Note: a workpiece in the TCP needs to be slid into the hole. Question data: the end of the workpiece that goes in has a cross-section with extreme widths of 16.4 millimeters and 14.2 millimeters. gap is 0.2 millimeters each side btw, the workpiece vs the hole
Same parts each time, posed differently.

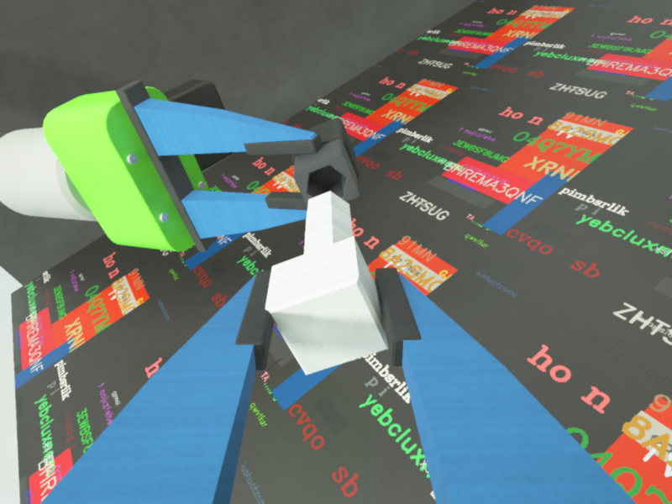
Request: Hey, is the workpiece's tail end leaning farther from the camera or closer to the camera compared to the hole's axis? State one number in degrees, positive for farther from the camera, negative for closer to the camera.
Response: 0.0

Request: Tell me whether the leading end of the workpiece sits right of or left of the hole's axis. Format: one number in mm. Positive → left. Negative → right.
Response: 0.0
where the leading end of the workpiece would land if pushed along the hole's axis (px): [326, 185]
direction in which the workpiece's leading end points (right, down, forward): [-0.03, -0.51, 0.86]

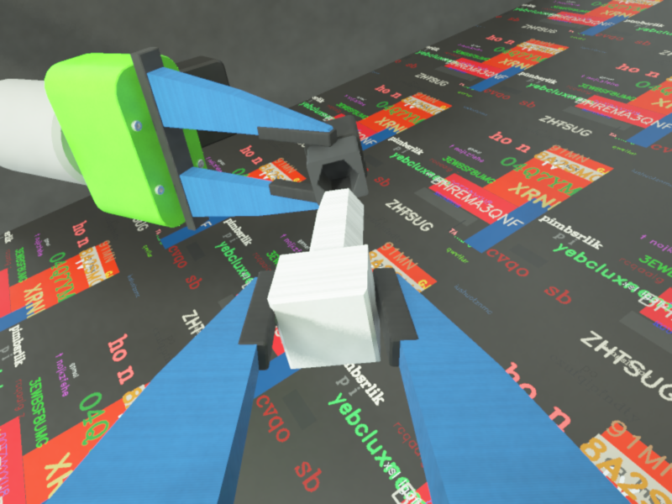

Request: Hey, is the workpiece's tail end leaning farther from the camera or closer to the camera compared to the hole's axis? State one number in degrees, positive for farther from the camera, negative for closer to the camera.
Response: 1.7

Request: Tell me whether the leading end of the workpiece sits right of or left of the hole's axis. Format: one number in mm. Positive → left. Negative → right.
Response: -0.1
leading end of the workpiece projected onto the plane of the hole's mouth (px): [338, 179]
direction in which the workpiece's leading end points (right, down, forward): [0.06, -0.54, 0.84]

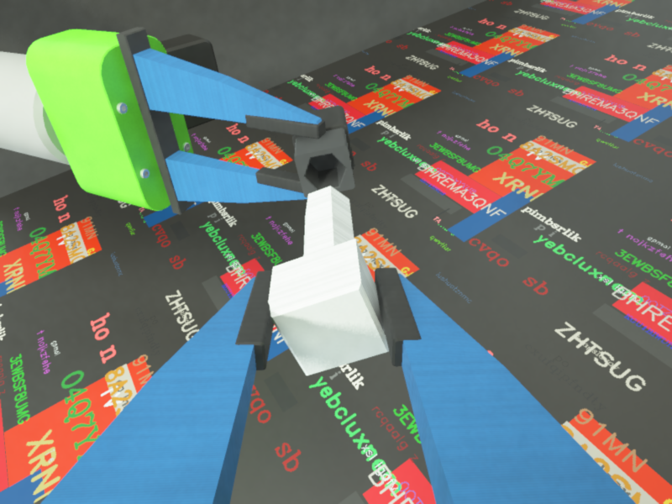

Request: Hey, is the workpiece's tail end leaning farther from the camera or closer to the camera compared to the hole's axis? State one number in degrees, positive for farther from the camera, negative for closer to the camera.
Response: 0.0

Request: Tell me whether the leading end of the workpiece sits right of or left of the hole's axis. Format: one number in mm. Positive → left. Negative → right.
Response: 0.0
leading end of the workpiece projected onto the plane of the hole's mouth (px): [325, 172]
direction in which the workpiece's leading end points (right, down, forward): [-0.03, -0.56, 0.83]
